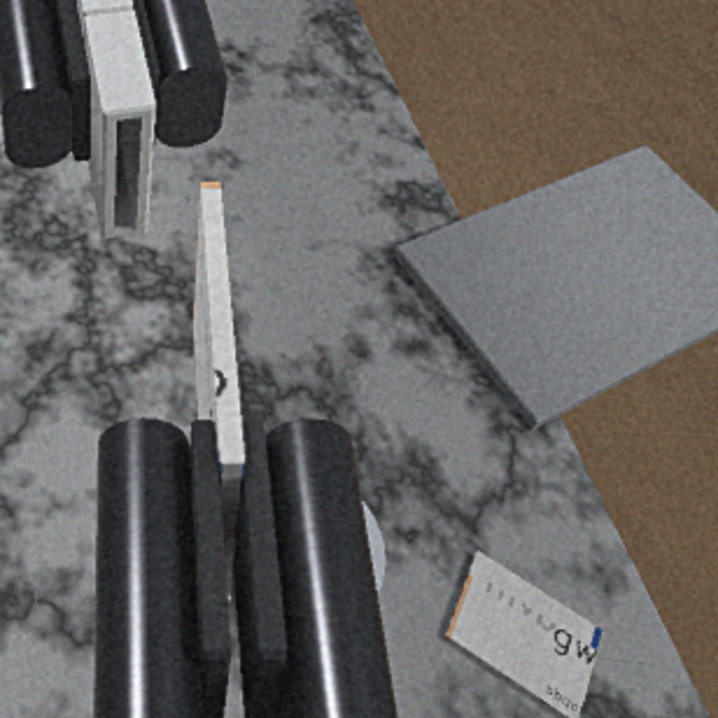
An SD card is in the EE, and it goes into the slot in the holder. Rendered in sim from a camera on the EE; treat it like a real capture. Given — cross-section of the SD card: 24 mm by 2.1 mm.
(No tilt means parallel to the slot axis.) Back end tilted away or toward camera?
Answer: toward
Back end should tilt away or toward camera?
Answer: away
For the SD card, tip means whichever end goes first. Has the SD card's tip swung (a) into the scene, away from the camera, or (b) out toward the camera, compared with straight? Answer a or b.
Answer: a
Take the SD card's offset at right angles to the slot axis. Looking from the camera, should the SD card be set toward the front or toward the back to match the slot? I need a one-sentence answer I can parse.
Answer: It should be set toward the front.
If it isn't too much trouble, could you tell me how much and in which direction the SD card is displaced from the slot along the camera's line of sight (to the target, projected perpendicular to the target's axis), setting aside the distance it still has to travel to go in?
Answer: 2 mm away from the camera
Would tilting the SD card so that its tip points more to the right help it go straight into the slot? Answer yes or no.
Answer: no
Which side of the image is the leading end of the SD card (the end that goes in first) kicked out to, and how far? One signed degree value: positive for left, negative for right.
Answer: -8°
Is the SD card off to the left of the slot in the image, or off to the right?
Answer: It's off to the right.
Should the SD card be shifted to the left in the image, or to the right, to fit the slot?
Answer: It should be shifted to the left.
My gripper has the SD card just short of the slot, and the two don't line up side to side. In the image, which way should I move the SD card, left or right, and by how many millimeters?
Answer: Left, 7 mm
